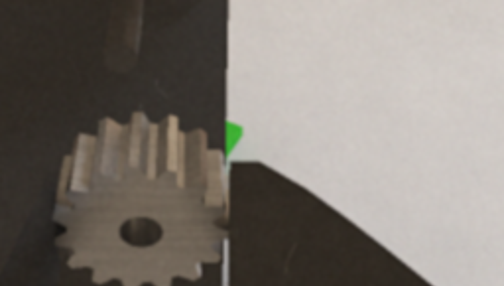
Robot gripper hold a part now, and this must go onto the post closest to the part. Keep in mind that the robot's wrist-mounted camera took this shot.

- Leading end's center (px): (144, 174)
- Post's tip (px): (120, 58)
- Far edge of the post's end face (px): (118, 72)
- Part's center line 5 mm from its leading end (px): (142, 207)
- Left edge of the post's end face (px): (103, 56)
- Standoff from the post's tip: 15.4 mm
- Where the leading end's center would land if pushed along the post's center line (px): (150, 96)

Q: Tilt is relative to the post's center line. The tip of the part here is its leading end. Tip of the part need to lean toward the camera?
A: No

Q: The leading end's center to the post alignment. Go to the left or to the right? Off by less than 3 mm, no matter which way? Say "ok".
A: Left

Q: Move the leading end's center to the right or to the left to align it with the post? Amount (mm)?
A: 5.0 mm left

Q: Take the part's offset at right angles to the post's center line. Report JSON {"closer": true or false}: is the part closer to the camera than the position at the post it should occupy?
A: {"closer": false}

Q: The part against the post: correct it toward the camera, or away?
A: toward the camera
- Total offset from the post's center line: 8.0 mm
